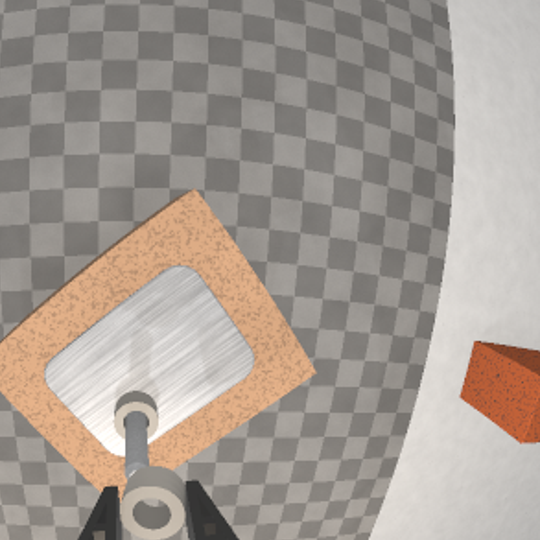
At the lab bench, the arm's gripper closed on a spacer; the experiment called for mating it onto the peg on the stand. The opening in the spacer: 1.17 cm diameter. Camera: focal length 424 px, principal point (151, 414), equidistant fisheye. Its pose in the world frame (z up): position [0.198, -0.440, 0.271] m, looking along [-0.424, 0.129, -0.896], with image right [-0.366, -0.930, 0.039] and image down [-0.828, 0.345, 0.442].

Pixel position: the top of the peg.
(137, 476)
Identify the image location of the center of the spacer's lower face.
(155, 492)
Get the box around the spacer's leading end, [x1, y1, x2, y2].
[125, 465, 186, 516]
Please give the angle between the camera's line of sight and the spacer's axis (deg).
33 deg
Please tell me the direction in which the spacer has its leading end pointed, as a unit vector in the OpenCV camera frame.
[0.11, -0.37, 0.92]
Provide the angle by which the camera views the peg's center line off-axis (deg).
35 deg
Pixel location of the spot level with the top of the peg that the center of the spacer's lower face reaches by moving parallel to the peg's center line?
(153, 468)
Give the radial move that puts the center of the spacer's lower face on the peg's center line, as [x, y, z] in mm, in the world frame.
[-1.0, 6.8, 0.0]
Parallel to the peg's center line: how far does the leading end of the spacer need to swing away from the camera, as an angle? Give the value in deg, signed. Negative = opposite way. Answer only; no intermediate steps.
-4
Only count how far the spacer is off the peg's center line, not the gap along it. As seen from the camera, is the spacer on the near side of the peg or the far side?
near
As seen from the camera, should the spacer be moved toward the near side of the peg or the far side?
far
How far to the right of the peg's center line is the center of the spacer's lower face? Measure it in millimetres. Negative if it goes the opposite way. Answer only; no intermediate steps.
6.1
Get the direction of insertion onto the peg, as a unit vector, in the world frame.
[0.00, 0.00, -1.00]
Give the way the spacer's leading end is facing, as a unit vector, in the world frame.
[-0.12, -0.11, -0.99]
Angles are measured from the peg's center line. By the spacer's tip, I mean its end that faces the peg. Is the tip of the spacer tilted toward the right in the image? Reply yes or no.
yes
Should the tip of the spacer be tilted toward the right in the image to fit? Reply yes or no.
no
